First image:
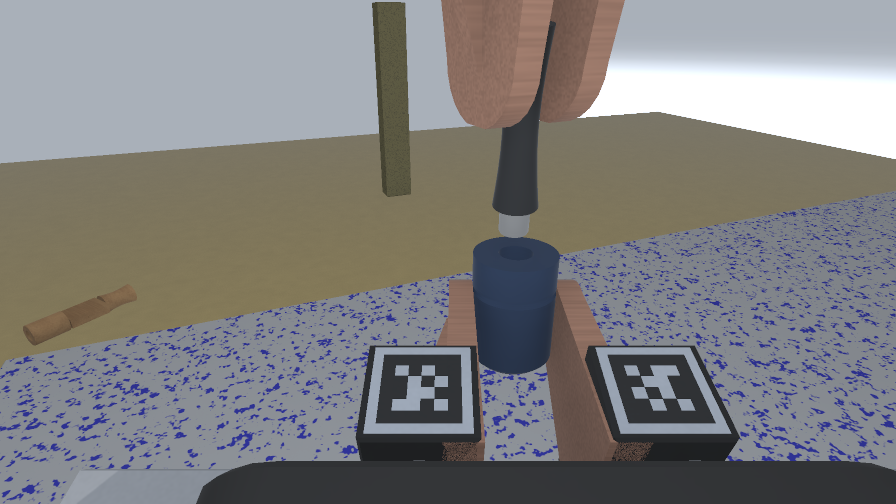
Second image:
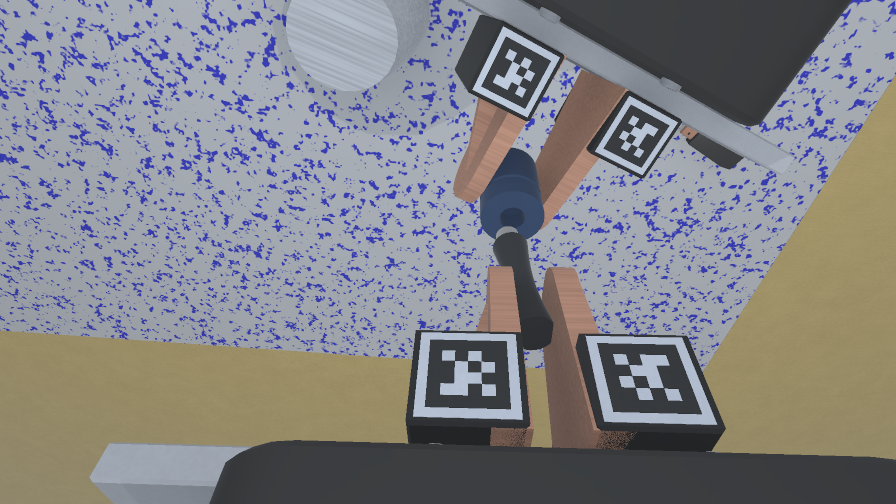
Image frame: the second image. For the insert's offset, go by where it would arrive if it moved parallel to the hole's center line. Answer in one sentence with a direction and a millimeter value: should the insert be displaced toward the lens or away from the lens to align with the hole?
It should be displaced 3.1 mm toward the lens.
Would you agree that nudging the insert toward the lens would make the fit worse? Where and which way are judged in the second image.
No
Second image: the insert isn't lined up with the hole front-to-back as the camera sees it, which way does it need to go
forward, toward the camera
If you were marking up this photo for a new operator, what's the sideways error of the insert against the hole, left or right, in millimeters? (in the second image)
Left, 1.8 mm
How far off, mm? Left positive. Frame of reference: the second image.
1.8 mm
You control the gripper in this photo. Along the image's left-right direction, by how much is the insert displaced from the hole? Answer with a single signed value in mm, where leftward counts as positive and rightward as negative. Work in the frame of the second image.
+1.8 mm
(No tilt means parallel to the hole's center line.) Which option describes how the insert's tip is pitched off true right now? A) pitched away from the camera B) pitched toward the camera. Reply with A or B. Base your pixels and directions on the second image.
A
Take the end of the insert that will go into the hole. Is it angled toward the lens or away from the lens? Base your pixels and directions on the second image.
Away from the lens
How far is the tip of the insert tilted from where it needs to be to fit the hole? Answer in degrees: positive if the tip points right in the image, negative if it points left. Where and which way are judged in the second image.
-6°
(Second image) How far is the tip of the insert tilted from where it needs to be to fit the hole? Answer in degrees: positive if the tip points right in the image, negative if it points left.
-6°
